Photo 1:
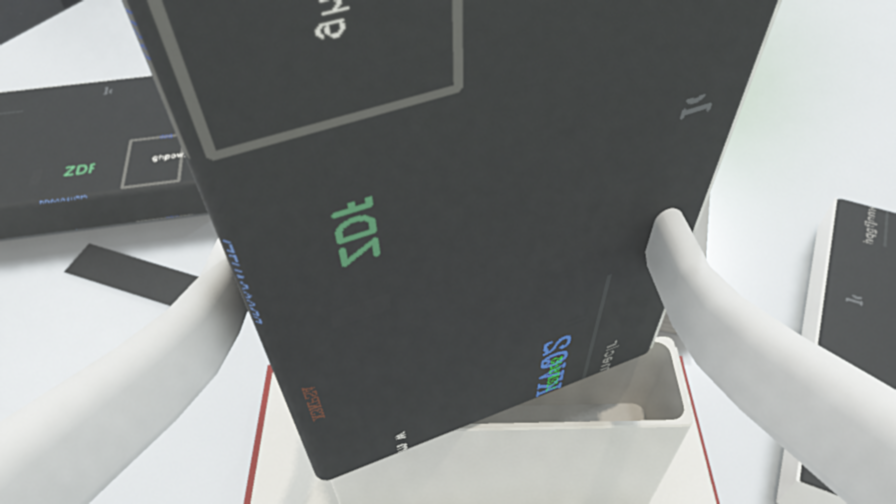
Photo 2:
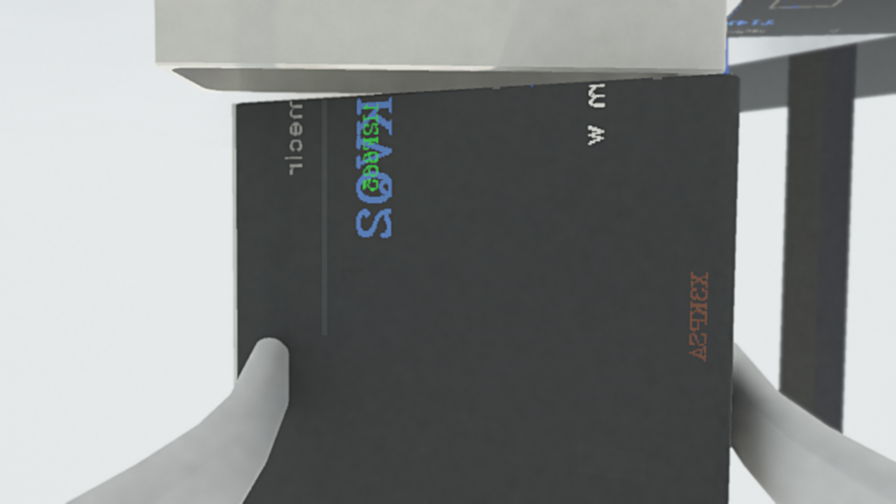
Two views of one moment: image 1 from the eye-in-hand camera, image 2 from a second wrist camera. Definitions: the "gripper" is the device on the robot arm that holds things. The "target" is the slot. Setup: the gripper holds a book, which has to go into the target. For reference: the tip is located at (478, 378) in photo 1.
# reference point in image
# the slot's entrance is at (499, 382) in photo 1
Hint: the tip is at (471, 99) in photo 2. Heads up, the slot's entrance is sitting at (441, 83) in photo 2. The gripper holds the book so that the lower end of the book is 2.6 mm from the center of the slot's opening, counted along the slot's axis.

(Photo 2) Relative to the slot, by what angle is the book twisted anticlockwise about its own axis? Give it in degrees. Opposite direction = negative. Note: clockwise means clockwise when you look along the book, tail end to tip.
+22

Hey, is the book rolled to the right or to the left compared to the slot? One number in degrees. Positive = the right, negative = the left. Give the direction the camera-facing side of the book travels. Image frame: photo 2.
-22

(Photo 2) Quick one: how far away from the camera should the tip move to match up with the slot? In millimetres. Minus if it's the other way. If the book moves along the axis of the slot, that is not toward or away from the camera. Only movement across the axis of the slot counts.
+0.1

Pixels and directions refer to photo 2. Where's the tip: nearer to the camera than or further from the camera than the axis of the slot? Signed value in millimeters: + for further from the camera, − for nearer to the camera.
-0.1

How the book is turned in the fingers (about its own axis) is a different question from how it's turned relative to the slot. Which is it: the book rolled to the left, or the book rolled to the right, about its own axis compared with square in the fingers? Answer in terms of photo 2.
left

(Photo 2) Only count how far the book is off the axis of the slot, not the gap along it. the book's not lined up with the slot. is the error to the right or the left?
to the right

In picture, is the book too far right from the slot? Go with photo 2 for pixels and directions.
Yes

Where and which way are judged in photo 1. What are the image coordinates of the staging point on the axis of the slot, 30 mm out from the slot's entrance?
(504, 306)

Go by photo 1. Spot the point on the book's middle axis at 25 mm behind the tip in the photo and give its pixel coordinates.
(479, 314)

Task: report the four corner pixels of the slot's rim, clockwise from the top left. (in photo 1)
(326, 348), (668, 341), (687, 419), (317, 427)

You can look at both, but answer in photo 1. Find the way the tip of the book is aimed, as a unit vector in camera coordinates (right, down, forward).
[0.02, 0.64, 0.77]

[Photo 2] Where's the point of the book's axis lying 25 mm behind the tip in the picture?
(469, 254)

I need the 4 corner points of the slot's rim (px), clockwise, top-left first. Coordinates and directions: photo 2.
(164, 67), (715, 73), (670, 96), (209, 91)

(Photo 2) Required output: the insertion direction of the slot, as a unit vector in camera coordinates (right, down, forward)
[0.01, -1.00, -0.05]

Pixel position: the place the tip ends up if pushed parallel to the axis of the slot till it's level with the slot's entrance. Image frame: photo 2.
(471, 83)

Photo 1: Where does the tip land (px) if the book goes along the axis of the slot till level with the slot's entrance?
(478, 383)

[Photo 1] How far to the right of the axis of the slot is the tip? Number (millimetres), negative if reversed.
-4.8

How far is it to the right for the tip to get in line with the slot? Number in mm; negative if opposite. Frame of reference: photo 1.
+4.8
